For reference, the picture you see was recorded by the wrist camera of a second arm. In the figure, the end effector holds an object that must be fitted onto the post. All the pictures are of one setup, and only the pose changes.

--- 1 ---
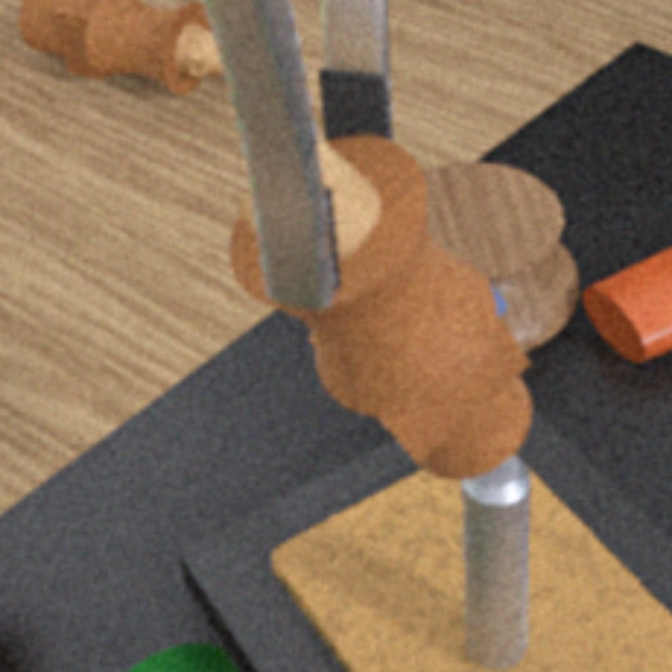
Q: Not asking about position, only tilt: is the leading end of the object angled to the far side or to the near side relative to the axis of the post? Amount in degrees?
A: 12.5 degrees to the far side
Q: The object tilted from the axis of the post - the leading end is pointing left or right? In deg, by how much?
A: 19.0 degrees right
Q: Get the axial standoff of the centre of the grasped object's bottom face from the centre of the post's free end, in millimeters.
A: 11

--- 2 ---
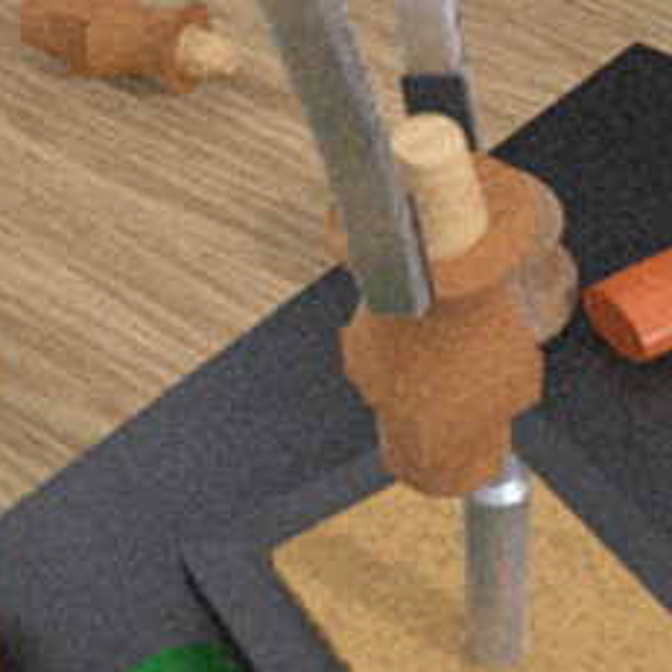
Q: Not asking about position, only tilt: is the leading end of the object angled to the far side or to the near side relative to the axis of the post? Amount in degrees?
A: 8.4 degrees to the far side
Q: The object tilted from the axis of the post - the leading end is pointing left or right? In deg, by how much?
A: 0.6 degrees right
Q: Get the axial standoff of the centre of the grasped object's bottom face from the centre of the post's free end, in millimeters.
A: 2

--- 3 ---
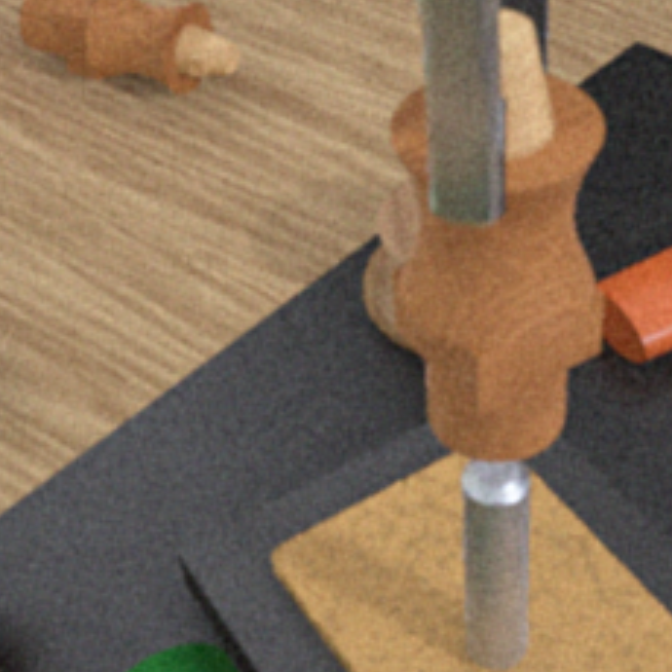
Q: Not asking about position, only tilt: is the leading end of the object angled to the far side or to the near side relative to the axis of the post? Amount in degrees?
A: 0.0 degrees
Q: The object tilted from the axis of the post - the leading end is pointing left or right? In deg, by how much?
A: 0.0 degrees
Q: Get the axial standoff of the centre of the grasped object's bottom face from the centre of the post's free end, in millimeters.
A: 14

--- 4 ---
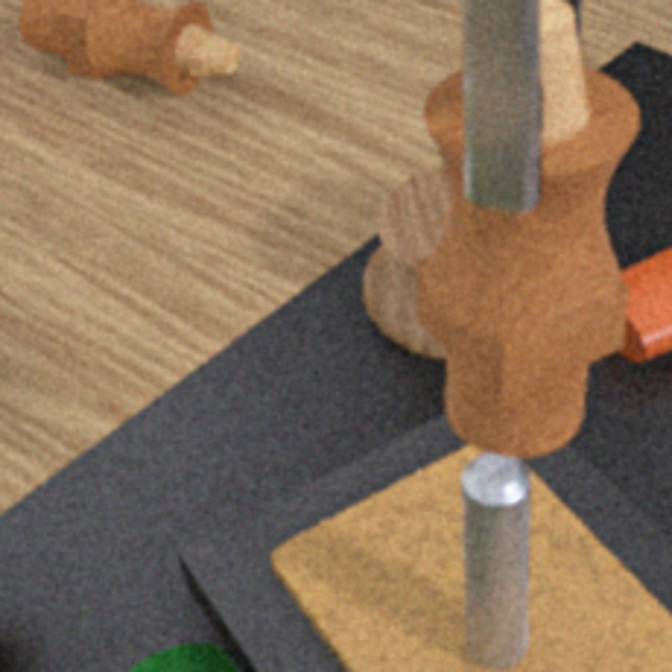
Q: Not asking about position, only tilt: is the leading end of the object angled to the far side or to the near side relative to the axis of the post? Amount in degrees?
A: 1.7 degrees to the near side
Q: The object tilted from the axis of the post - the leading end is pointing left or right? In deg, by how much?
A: 1.8 degrees left
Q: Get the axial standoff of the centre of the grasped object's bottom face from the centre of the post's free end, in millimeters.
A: 16

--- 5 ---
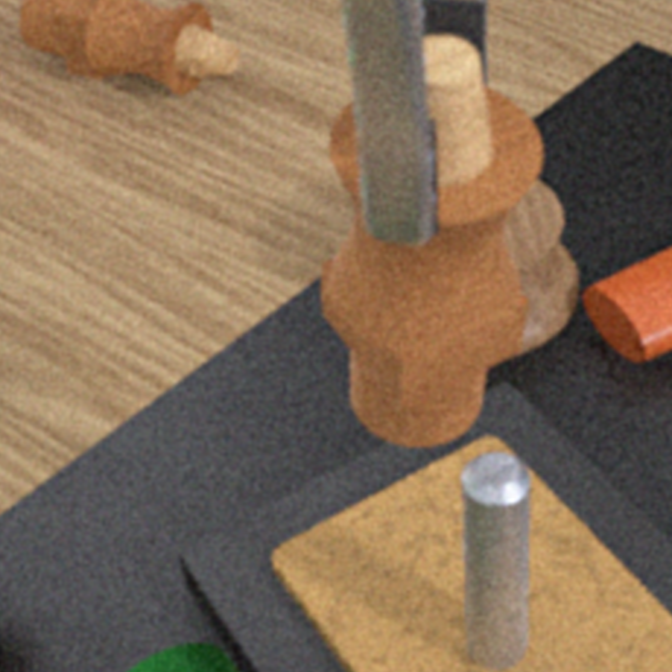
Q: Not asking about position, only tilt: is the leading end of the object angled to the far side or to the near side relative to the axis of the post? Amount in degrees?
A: 7.6 degrees to the far side
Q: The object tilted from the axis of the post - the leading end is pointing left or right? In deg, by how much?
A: 4.8 degrees left
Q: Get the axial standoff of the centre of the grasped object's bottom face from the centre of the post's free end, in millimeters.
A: 13

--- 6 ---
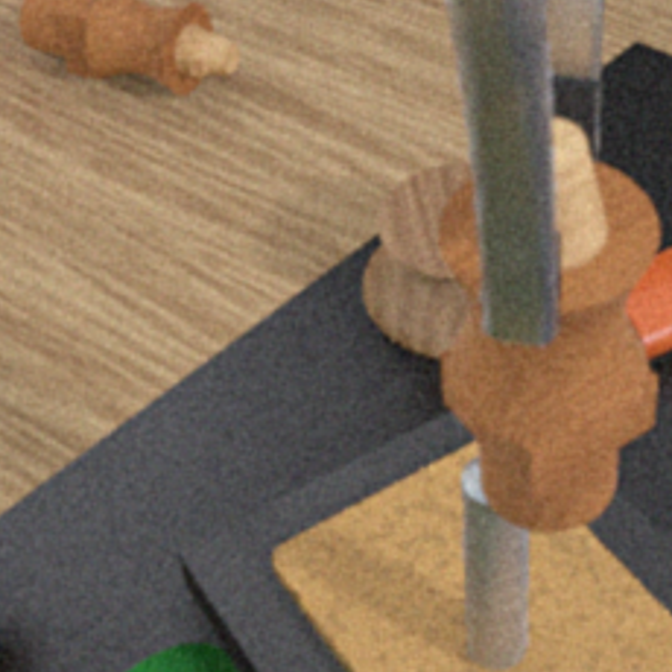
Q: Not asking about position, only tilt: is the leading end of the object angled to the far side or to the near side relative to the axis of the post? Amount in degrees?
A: 6.1 degrees to the far side
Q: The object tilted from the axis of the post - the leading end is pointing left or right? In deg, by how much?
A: 1.3 degrees right
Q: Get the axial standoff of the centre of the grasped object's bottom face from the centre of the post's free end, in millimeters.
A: 7
